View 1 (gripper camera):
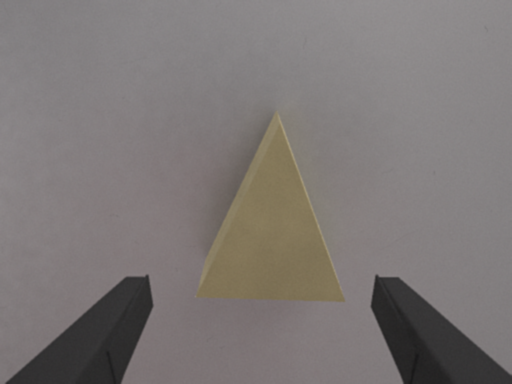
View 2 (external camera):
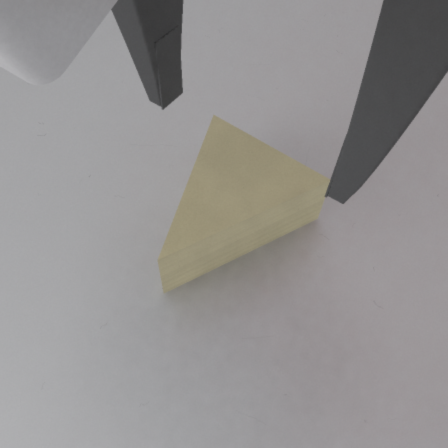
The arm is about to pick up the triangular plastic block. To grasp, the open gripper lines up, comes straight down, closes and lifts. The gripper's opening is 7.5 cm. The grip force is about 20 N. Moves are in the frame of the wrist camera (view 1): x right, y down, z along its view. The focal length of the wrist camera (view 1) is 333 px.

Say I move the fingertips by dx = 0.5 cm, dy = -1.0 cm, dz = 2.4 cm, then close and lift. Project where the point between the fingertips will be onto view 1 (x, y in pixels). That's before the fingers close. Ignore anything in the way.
(271, 248)

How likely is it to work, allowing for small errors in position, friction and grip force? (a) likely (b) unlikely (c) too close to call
b

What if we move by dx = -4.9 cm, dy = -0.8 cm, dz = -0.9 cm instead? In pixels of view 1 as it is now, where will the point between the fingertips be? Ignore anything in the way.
(105, 273)

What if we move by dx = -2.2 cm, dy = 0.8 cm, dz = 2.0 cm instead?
(205, 294)

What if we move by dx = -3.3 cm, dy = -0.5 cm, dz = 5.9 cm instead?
(194, 246)

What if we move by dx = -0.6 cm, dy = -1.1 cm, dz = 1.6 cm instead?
(245, 250)

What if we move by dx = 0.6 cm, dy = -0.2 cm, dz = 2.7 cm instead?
(273, 268)
